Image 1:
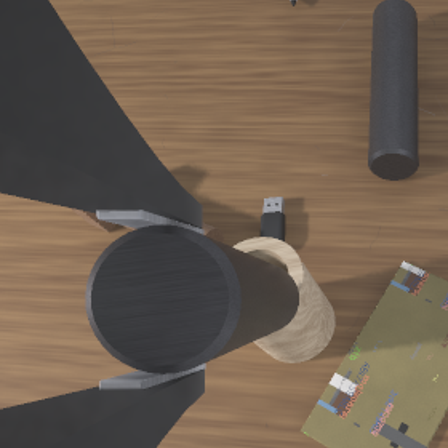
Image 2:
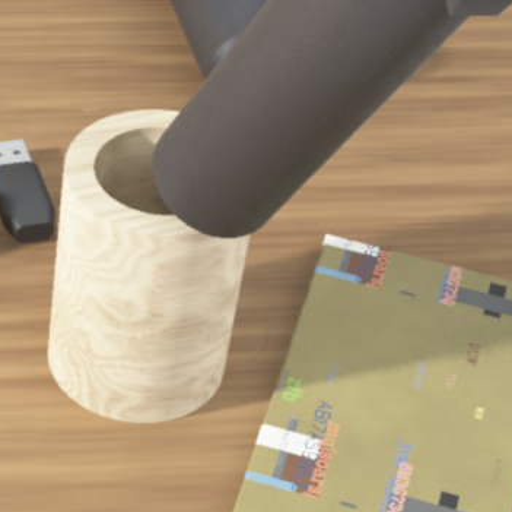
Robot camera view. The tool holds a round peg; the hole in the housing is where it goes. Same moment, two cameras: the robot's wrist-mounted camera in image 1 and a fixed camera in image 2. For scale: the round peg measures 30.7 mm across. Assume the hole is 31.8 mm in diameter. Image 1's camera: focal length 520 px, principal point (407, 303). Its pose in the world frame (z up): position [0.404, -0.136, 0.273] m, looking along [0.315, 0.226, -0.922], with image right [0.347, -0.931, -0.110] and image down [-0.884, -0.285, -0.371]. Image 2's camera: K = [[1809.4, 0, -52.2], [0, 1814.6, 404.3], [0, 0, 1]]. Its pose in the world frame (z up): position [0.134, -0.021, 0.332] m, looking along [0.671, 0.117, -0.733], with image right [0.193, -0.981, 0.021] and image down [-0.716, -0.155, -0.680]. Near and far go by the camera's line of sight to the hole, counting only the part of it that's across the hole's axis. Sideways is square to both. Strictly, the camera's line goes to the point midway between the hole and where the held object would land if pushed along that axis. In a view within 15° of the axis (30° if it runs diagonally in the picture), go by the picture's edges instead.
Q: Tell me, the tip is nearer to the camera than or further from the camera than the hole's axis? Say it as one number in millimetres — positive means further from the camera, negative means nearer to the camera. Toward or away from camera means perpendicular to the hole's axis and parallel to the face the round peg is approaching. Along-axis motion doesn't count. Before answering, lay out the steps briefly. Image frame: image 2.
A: Image 2: tip at (211, 181), hole at (161, 170)
Image 1: tip at (264, 298), hole at (255, 280)
Let g be the gap along the axis, d the offset away from image 2's camera, and s the offset to the right in image 2
s ≈ 11.6 mm
In image 2 it looks -1.0 mm out along the axis: 0.77 g + 0.63 d - 0.01 s = -1.0
In image 1 it looks -2.5 mm across the axis (right is positive): 0.89 d + 0.45 s = -2.5
Solving: g = 5.9 mm, d = -8.7 mm
So: -8.7

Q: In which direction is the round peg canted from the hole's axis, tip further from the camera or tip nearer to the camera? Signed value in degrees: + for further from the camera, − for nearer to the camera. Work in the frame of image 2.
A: +18
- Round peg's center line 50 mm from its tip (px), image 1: (240, 298)
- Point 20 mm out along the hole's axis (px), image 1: (237, 260)
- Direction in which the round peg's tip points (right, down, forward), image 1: [-0.11, -0.01, 0.99]
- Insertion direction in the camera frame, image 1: [0.11, 0.37, 0.92]
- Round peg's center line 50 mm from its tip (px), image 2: (314, 64)
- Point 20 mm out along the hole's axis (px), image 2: (171, 101)
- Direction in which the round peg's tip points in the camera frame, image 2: [-0.29, 0.36, 0.89]
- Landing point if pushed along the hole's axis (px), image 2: (208, 201)
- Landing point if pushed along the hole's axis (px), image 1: (269, 303)
